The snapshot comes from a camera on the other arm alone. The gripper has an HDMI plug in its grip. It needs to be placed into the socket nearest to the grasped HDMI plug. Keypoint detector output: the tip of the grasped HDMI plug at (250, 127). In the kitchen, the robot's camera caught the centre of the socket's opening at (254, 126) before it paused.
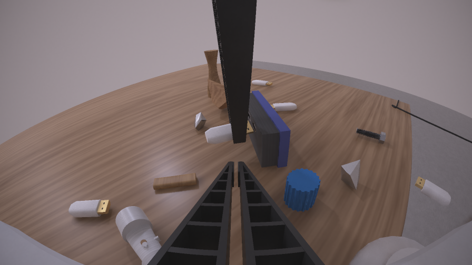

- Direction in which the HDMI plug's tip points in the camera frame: [0.94, -0.22, 0.27]
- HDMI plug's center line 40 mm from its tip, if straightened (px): (209, 131)
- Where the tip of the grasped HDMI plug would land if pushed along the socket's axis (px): (254, 126)
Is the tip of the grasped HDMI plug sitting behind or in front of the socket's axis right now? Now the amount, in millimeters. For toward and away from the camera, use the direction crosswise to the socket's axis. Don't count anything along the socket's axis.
Can't tell exactly from this view: somewhere between 15 mm in front and 7 mm behind. A closer look or another angle would help.
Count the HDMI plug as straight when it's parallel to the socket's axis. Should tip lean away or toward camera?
toward
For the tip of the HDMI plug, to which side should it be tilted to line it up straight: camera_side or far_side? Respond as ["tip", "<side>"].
["tip", "camera_side"]
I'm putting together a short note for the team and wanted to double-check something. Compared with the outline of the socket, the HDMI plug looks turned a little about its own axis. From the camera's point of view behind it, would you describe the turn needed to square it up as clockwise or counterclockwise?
Counterclockwise
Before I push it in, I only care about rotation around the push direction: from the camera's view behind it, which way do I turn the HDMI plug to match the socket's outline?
Counterclockwise
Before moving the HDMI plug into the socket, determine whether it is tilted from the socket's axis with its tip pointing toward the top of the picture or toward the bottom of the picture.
Up
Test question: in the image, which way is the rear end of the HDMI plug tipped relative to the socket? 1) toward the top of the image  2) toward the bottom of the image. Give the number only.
2
